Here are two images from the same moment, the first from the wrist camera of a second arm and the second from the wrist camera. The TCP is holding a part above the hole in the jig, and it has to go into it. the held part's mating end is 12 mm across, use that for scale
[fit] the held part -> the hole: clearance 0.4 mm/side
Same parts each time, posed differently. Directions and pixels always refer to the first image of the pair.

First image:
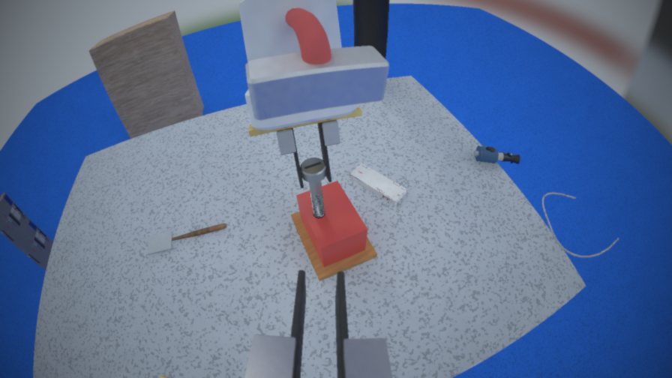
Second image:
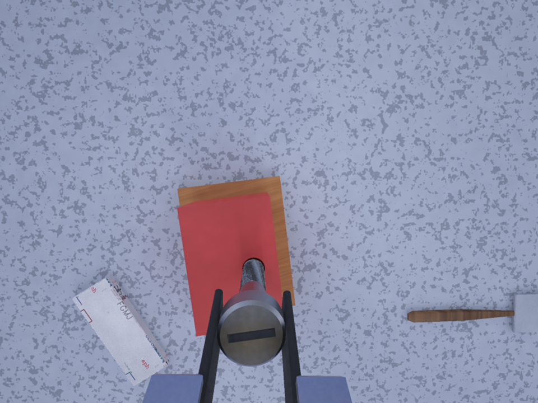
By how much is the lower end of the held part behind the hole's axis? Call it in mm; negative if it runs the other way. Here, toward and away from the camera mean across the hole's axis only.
0.2
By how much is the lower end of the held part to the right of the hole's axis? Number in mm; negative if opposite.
0.2
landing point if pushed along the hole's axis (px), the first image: (319, 213)
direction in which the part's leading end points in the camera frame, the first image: [0.03, 0.65, 0.76]

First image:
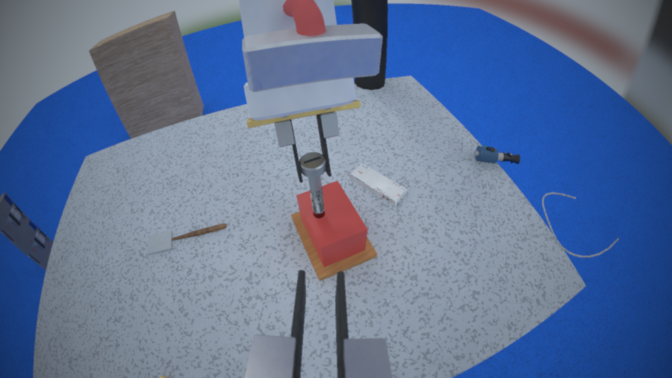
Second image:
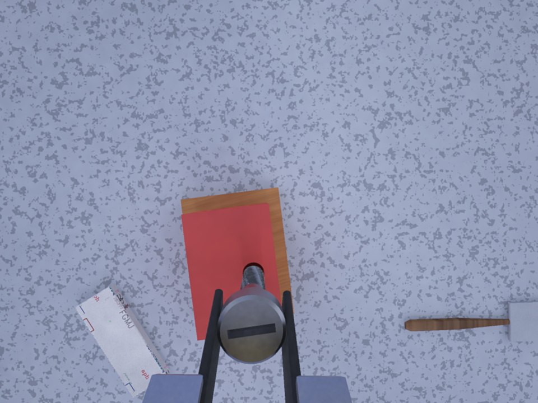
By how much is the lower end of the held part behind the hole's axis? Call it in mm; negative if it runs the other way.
-0.3
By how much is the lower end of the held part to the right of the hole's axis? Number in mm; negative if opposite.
0.0
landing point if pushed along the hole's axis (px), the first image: (319, 213)
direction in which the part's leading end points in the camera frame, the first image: [0.03, 0.65, 0.76]

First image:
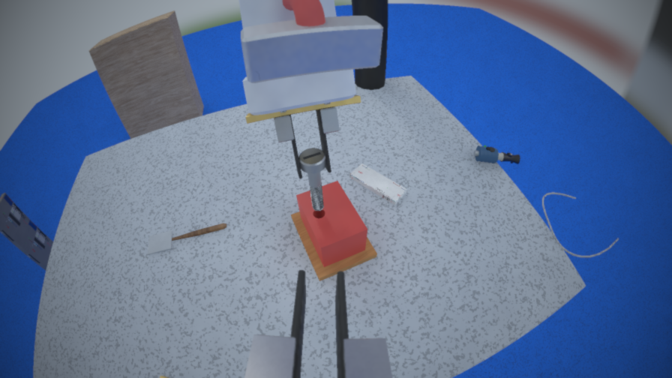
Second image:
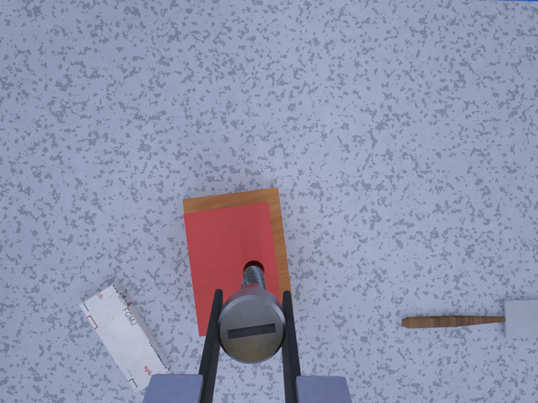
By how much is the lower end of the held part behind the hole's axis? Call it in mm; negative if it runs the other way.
0.0
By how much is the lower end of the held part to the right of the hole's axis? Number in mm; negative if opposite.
0.0
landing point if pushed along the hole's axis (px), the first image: (319, 213)
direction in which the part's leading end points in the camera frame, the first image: [0.03, 0.66, 0.75]

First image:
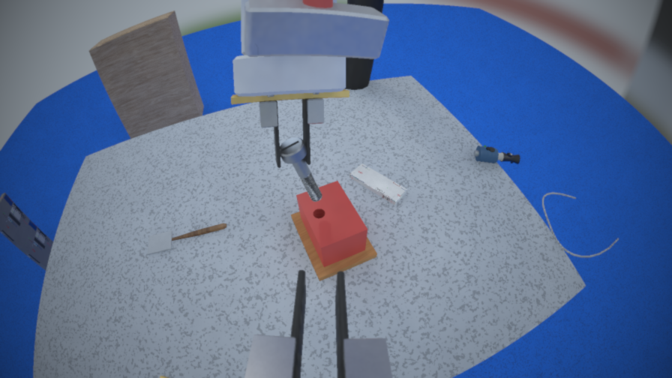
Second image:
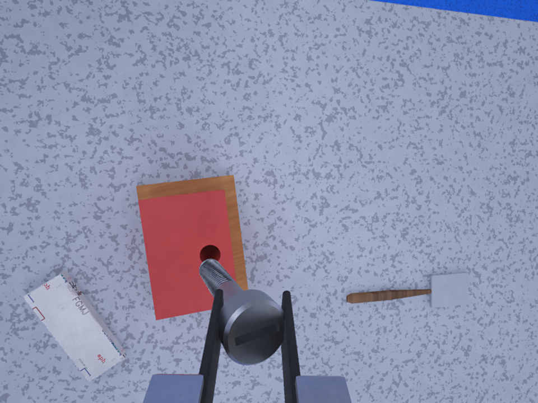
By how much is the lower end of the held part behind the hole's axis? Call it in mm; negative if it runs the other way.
2.3
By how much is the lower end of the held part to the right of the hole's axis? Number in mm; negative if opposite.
-0.2
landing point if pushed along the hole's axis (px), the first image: (318, 211)
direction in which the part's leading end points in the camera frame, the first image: [0.26, 0.63, 0.73]

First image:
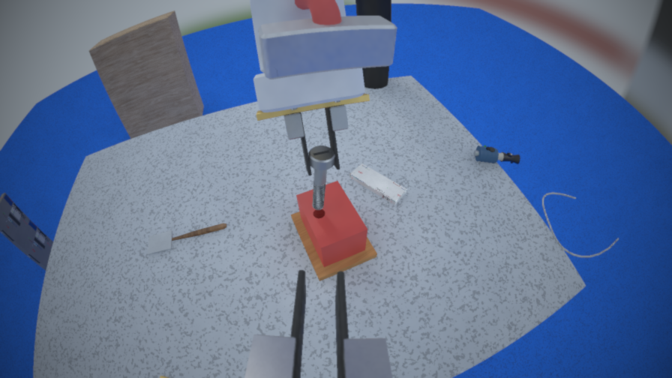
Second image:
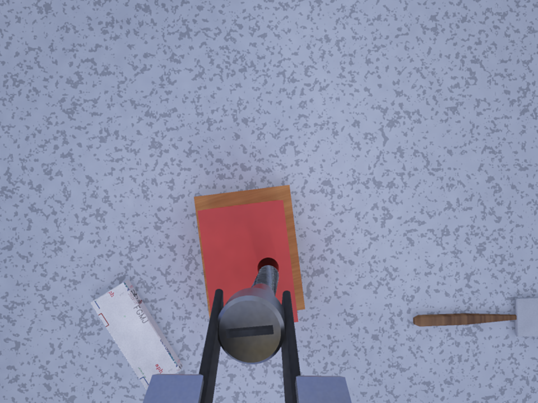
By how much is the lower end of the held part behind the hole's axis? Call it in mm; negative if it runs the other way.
1.5
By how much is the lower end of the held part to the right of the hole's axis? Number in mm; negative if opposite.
-0.1
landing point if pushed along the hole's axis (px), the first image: (318, 212)
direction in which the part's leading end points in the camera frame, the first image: [-0.09, 0.69, 0.72]
